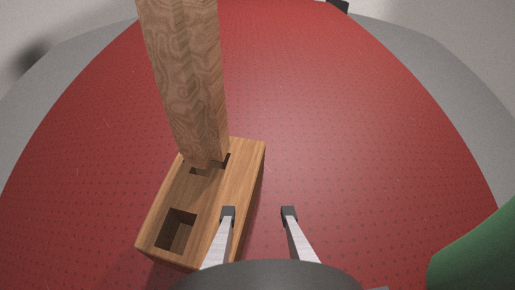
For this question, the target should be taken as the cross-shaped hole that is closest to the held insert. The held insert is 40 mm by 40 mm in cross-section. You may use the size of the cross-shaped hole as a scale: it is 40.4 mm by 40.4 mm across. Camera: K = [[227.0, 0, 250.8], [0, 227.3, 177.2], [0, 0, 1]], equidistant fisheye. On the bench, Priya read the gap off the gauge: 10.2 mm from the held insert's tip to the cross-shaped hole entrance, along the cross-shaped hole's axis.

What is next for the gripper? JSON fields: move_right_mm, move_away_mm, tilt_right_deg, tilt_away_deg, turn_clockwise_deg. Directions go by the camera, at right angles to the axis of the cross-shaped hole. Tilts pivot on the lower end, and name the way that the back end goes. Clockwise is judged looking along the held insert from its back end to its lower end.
{"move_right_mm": 0.1, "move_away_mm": 0.1, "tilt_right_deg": 0, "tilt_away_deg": 0, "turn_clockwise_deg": 0}
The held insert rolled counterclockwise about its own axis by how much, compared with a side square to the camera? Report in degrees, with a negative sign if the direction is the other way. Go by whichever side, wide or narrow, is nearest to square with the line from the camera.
-31
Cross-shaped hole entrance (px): (206, 157)
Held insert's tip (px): (204, 149)
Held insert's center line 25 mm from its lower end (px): (199, 128)
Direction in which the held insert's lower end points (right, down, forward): [0.00, 0.57, 0.82]
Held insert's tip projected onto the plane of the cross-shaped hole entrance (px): (206, 157)
